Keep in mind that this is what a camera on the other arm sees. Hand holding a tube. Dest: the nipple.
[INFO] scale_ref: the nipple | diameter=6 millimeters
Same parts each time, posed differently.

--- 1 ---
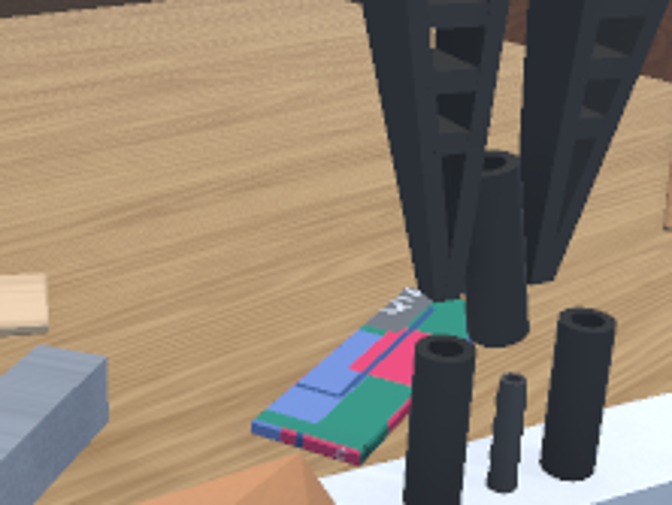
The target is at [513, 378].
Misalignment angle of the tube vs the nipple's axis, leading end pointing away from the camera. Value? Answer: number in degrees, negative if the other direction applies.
+6
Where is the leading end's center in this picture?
[498, 332]

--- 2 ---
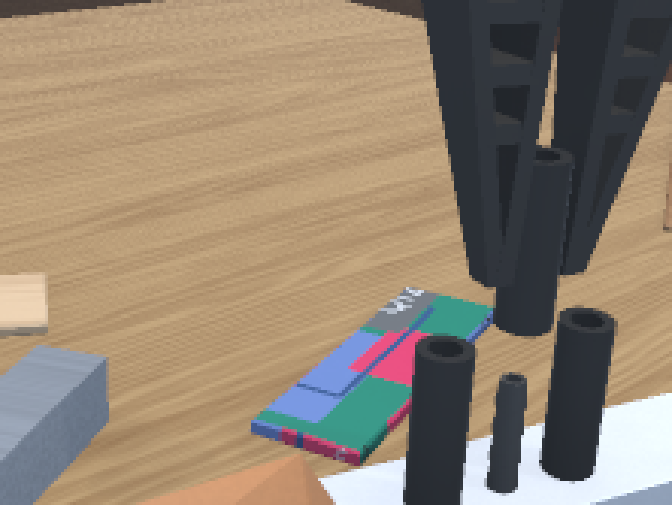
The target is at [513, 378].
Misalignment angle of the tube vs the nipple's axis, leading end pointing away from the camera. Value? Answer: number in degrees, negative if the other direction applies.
+1
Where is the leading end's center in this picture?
[522, 323]

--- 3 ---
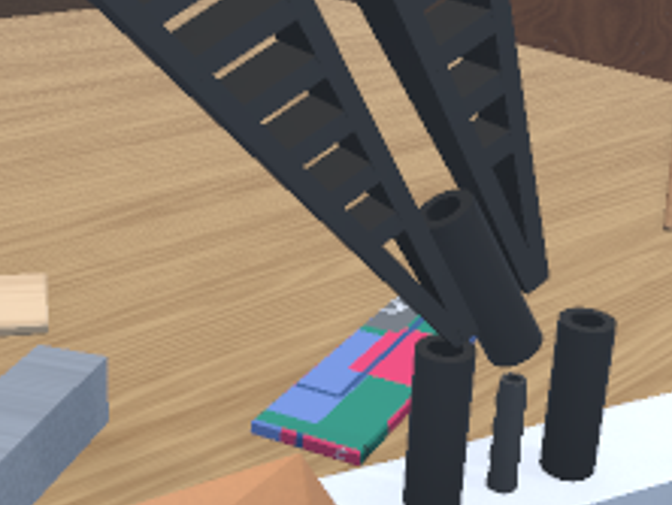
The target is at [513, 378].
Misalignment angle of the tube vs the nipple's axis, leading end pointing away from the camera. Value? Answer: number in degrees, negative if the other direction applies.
+15
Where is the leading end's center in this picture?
[515, 347]

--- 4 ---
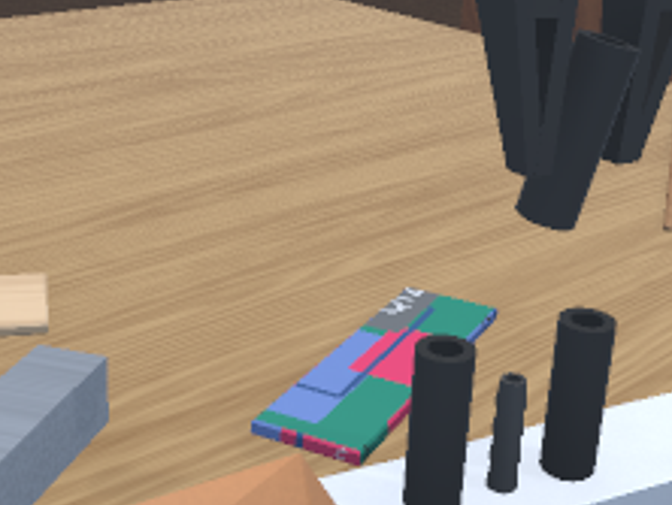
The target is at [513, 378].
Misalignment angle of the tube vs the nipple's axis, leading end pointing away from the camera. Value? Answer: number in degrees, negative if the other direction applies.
-4
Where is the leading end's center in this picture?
[544, 218]

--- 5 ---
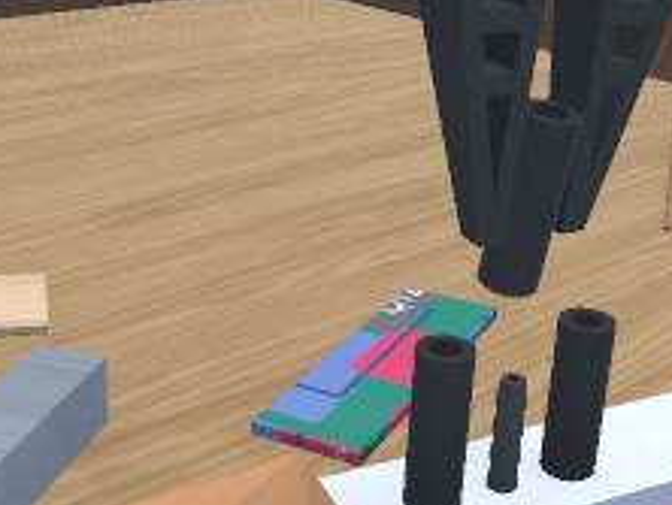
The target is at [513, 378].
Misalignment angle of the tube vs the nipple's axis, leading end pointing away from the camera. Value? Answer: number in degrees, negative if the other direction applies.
+4
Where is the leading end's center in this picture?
[506, 282]

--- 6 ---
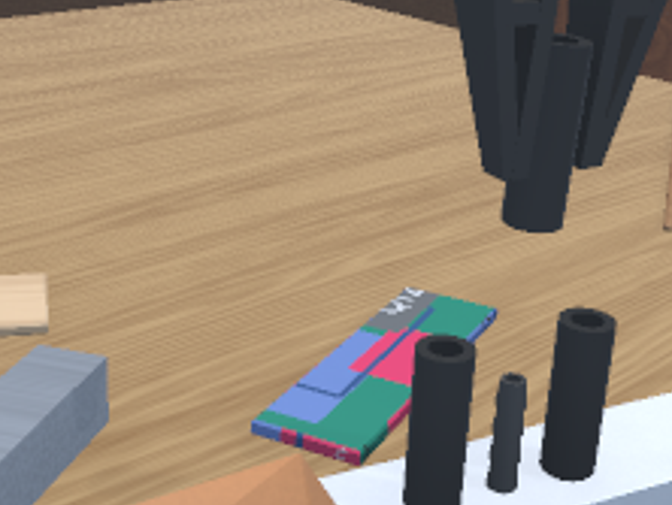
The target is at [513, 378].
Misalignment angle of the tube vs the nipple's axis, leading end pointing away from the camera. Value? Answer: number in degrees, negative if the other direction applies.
-2
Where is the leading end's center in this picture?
[531, 223]

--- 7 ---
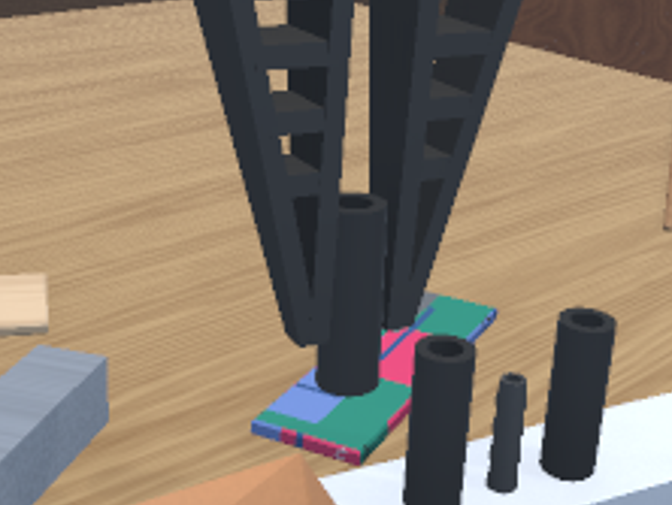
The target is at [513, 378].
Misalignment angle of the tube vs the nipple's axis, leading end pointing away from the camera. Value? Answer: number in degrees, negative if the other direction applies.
-2
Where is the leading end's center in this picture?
[347, 382]
